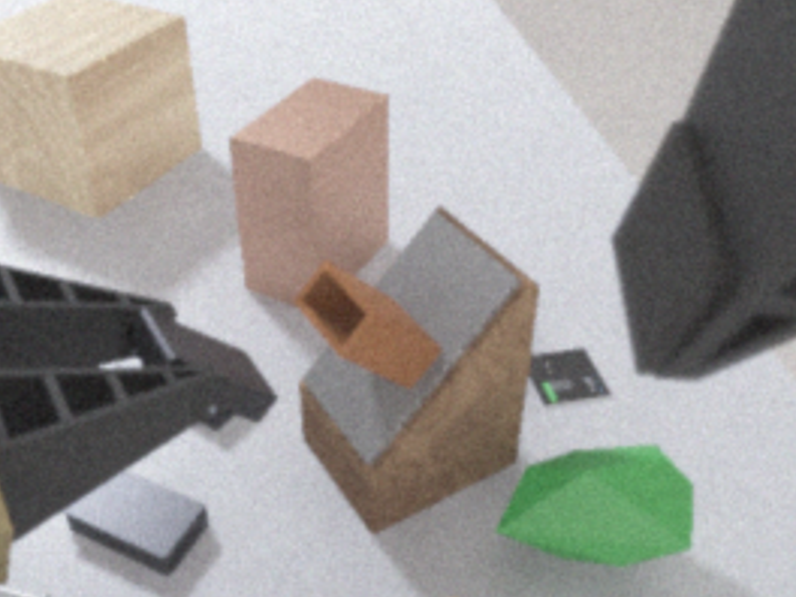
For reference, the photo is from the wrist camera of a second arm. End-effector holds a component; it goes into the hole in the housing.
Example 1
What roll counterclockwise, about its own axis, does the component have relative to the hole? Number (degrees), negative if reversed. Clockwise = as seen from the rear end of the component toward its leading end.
-1
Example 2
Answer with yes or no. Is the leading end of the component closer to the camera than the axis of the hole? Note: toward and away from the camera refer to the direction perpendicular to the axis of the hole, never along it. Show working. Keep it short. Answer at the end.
Leading end at [254, 387], hole at [333, 306]
Gap along the axis ≈ 2.2 mm
Pushed straight in, it lands at [259, 389]
Its miss has a component of 32.9 px farther from the camera
Scale that way ≈ 2.07 px/mm
Offset = 32.9 / 2.07 = 15.9 mm
Answer: No
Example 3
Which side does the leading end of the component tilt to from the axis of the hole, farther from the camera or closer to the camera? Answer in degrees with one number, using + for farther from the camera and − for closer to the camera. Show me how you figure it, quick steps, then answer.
If it were straight, the component would be seen about 47° from end-on
It's seen about 47° from end-on
Its rear end leans 47 - 47 = 0°
Answer: 0
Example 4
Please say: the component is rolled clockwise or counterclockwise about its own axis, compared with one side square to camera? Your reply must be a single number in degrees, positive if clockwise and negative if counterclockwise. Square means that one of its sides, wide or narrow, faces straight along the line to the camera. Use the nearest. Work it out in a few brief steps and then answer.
Across its leading end, its midline runs from [247, 397] to [262, 377]
Square to the camera, that would run from [249, 399] to [259, 375]
So it's rolled about 24° clockwise
Answer: +24
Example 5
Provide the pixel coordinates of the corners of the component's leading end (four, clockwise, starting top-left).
[248, 356], [277, 399], [261, 419], [233, 375]
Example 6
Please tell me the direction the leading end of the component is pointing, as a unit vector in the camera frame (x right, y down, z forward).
[0.62, 0.37, 0.70]
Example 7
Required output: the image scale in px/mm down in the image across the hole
3.0
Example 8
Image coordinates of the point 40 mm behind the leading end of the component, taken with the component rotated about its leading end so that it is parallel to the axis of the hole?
[165, 352]
